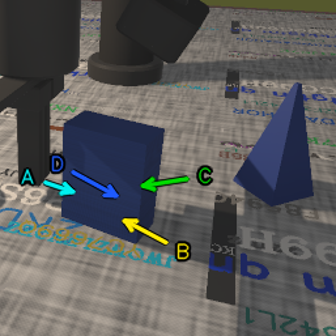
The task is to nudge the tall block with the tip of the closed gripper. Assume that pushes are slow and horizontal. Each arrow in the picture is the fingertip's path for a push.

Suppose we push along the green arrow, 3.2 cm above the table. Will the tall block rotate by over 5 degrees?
Yes.
